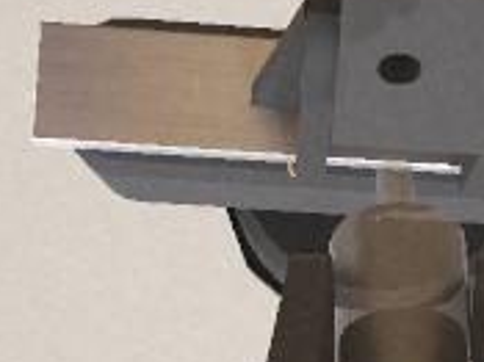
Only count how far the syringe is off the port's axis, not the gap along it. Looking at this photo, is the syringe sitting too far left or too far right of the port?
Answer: It's sitting too far left.

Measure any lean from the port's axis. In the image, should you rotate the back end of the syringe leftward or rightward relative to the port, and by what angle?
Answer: Leftward, 2°

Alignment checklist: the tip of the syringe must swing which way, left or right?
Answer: right

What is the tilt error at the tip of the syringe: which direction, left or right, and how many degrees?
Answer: Left, 2°

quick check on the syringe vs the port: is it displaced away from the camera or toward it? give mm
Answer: toward the camera, 1 mm
